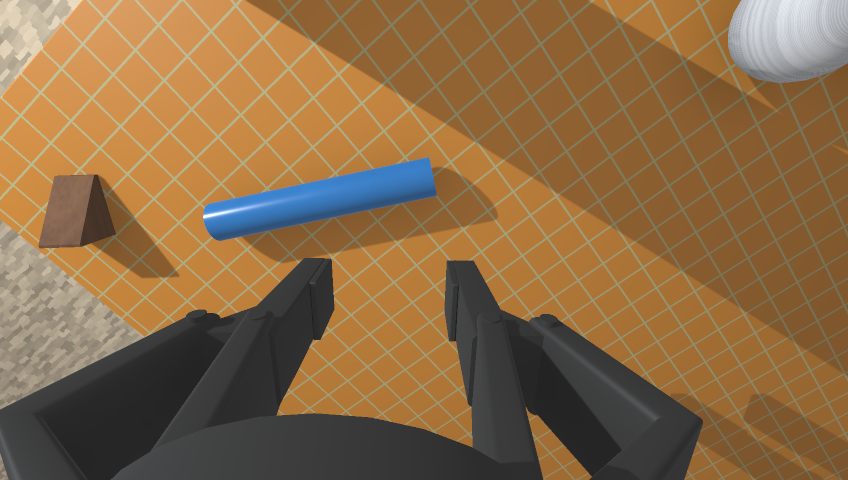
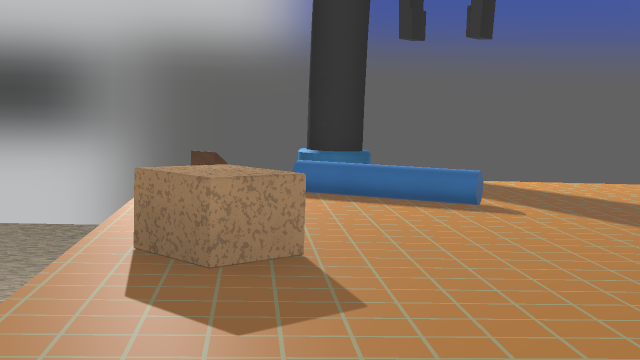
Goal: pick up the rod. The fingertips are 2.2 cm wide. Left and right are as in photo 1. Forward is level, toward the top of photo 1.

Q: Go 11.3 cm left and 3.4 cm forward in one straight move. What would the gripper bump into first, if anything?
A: Nothing
